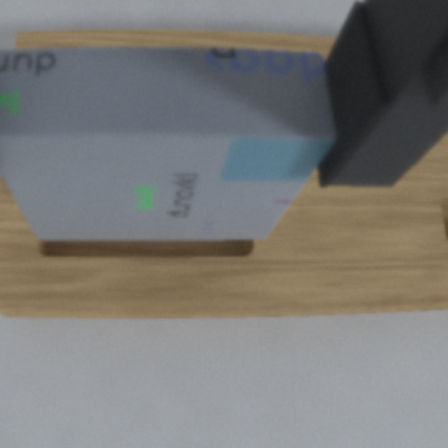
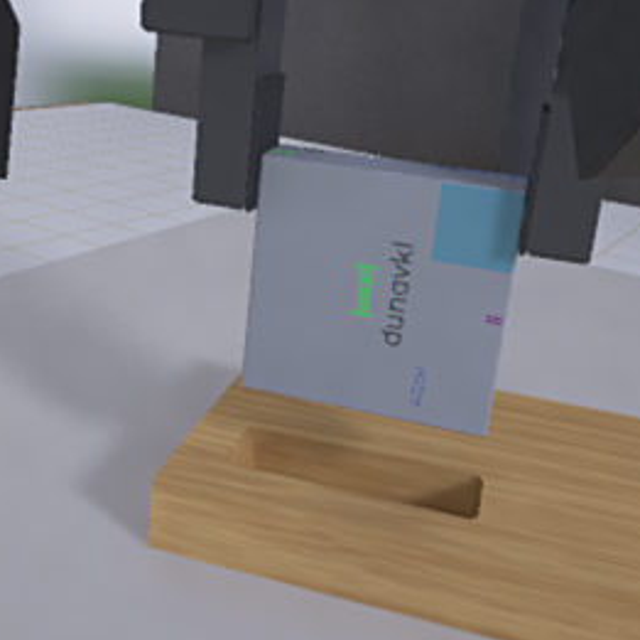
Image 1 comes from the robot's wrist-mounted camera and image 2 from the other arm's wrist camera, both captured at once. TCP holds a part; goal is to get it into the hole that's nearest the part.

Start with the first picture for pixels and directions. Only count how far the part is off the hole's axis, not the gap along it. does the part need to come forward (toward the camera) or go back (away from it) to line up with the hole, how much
back, 3.2 mm
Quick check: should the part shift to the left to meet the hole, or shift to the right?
It should shift to the left.
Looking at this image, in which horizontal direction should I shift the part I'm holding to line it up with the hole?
To the left.
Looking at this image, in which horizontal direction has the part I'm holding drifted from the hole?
To the right.
